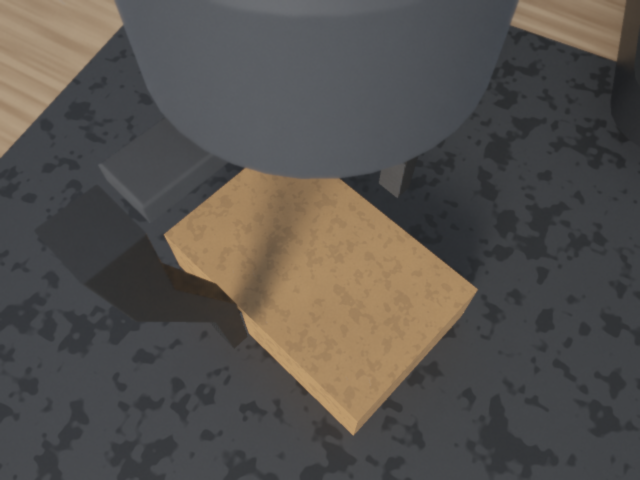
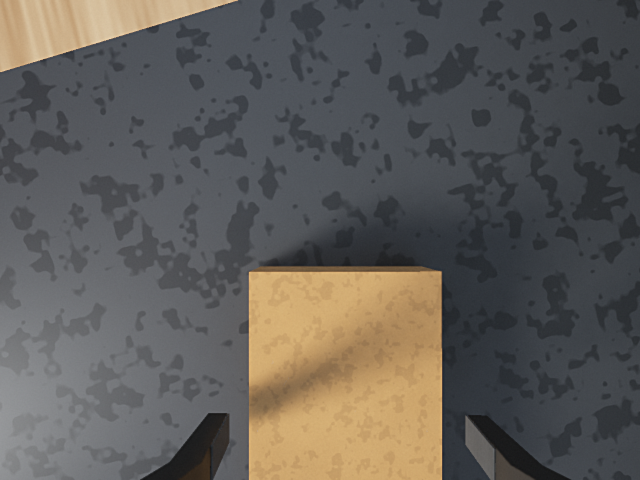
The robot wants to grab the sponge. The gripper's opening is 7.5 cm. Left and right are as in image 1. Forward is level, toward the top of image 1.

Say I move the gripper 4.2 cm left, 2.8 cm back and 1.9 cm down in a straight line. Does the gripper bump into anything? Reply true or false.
true
